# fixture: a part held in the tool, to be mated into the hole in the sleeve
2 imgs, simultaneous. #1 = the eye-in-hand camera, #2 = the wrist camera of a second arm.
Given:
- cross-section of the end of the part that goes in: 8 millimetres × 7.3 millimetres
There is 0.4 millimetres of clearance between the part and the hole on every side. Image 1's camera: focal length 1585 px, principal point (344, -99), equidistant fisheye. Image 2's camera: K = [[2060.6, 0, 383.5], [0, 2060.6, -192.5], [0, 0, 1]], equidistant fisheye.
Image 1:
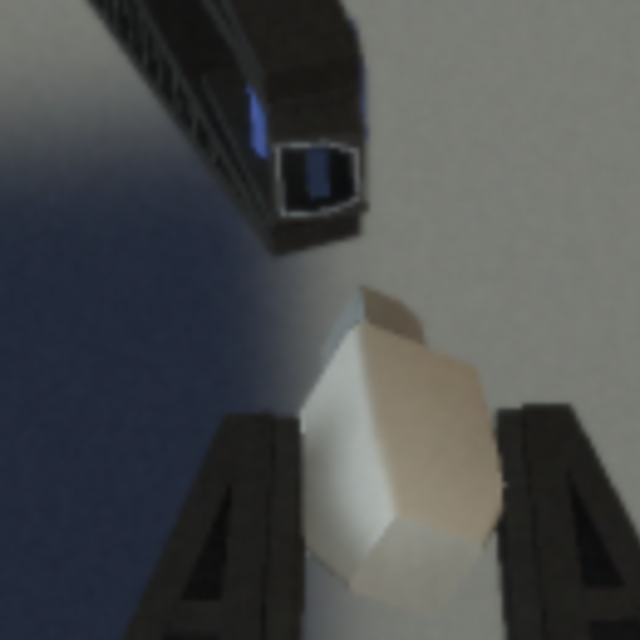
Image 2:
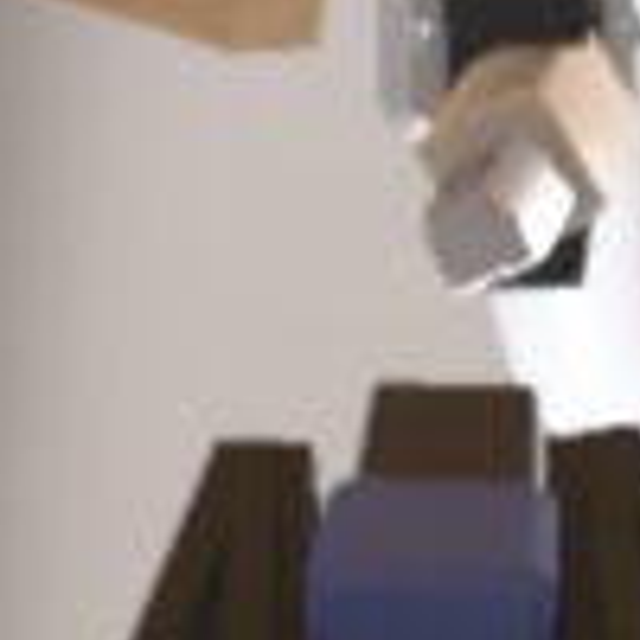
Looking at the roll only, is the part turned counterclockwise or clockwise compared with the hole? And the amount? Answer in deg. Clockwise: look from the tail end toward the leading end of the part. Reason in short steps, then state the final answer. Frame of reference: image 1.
Across its leading end, its midline runs from (339, 315) to (406, 343)
Matched to the hole, that would run from (335, 332) to (411, 326)
So it's rolled about 31° clockwise
Final answer: clockwise, 31°

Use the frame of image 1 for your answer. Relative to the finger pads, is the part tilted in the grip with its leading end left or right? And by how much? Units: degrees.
left, 5°

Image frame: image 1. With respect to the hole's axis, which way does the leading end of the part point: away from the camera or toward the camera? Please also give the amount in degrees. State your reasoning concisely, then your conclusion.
Leading end at (373, 329)
30 mm back along its center line: (406, 517)
If it were straight, that would be at (412, 565)
The difference has a component of 43.5 px toward the camera
At about 7.87 px/mm, that's 43.5 / 7.87 = 5.5 mm
Its tail end leans asin(5.5 / 30) = 11° that way, so its leading end points away from the camera
Final answer: away, 11°
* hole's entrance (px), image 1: (318, 178)
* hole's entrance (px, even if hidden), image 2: (455, 449)
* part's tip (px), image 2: (474, 241)
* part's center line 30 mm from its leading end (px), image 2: (552, 101)
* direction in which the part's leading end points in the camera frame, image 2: [-0.28, 0.23, -0.93]
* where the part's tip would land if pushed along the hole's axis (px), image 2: (454, 408)
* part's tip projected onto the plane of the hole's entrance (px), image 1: (348, 176)
